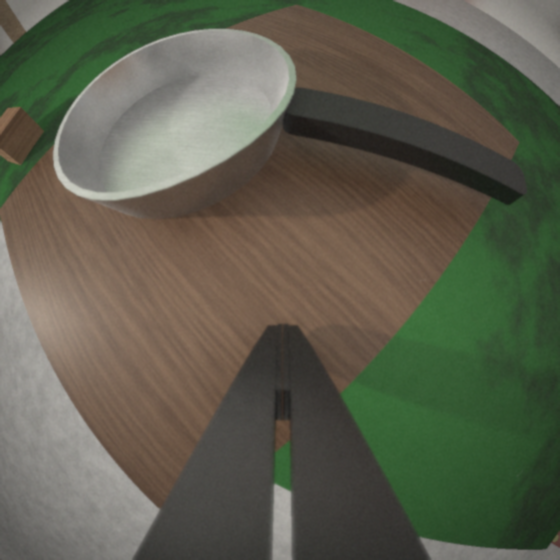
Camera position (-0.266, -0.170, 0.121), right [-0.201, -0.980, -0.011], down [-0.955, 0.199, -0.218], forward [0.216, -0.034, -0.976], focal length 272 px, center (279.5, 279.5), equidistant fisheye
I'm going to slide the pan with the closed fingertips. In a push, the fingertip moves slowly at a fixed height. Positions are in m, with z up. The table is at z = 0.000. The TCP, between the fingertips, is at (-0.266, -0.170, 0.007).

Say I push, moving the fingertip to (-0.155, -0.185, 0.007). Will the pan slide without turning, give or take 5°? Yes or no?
No

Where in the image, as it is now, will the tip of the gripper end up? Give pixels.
(268, 128)

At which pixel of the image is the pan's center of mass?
(191, 118)

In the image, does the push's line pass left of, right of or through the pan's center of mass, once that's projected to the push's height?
Right of it
